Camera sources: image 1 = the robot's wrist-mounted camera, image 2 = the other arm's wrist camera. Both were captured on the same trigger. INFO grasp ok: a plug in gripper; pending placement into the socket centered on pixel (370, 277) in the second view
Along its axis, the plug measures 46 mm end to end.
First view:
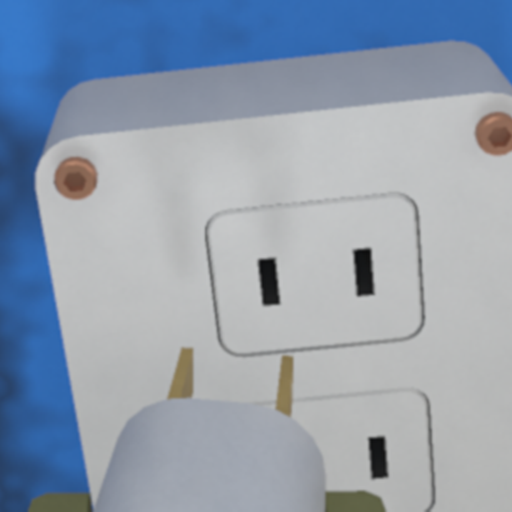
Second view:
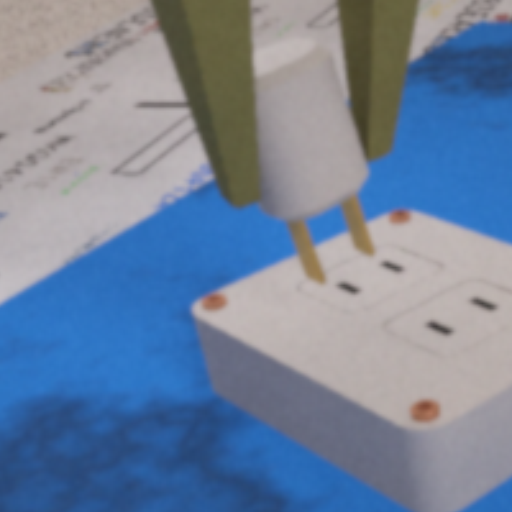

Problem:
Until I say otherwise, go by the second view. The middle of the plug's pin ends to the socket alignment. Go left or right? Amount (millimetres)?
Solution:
5.8 mm right
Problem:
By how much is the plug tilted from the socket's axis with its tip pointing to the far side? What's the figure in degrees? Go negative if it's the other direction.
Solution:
2.1
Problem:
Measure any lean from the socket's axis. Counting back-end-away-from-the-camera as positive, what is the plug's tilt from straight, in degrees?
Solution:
-2.1 degrees
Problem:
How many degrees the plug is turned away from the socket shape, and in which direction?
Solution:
6.2° clockwise
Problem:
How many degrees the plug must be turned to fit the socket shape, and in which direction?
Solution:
6.2° counterclockwise
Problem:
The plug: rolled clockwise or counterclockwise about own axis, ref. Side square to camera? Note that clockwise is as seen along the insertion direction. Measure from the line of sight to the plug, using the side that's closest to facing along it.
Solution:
Counterclockwise
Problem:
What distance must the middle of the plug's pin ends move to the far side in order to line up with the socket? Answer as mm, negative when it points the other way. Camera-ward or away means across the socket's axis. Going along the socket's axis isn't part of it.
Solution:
12.0
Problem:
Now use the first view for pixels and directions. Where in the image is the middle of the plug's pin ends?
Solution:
(237, 371)
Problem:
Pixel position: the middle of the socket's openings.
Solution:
(316, 277)
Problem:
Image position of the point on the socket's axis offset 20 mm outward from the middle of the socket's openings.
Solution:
(334, 371)
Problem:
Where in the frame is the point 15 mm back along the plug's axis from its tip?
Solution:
(222, 450)
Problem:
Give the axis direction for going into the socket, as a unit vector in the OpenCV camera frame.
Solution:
[0.00, -0.30, 0.95]
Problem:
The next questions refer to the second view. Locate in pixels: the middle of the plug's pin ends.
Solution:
(341, 266)
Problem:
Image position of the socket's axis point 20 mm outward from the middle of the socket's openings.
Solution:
(357, 194)
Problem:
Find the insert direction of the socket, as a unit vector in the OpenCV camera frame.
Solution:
[0.09, 0.83, 0.54]
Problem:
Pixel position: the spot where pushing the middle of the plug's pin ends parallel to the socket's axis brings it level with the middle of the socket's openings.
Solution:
(348, 305)
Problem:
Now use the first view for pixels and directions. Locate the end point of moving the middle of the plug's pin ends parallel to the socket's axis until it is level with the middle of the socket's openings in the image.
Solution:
(235, 328)
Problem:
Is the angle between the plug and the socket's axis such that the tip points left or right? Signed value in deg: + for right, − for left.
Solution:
7.9
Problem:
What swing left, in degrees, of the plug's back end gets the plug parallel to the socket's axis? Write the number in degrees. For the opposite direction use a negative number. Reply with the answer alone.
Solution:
-7.9
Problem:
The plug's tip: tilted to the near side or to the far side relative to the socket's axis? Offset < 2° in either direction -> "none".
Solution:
Far side
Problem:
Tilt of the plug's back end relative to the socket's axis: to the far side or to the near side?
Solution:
Near side
